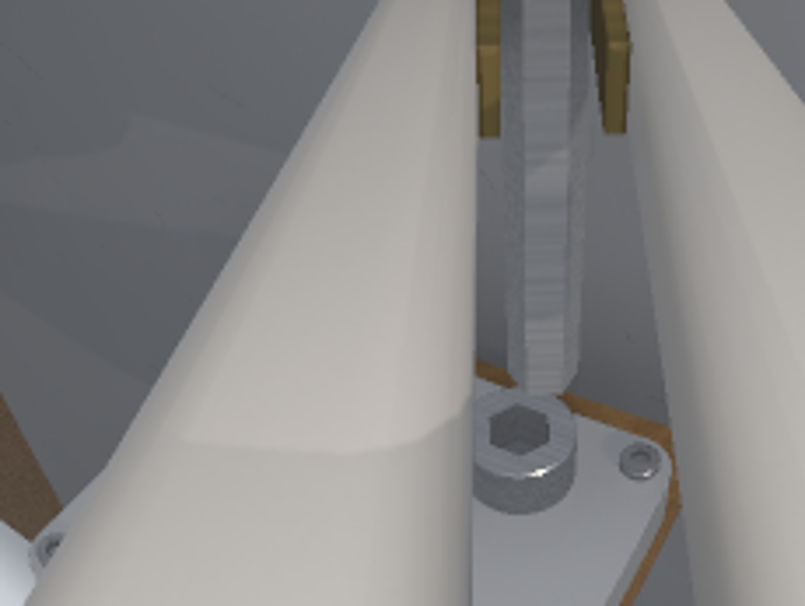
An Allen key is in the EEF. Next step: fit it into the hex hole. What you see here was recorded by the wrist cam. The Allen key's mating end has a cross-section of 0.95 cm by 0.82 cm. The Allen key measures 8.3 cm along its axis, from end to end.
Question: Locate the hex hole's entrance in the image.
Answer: x=519, y=429

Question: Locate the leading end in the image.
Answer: x=542, y=373

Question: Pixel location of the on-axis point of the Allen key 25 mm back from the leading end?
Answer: x=544, y=257

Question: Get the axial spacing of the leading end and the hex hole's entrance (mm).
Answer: 18.4

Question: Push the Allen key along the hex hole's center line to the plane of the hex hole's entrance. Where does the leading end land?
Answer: x=542, y=443

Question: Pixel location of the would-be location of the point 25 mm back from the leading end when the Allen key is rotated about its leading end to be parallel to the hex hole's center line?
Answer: x=544, y=257

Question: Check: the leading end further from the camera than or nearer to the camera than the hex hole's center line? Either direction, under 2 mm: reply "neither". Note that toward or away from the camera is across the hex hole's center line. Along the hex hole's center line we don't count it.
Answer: nearer

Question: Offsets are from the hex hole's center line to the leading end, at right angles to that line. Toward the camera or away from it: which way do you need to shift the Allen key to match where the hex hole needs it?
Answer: Away
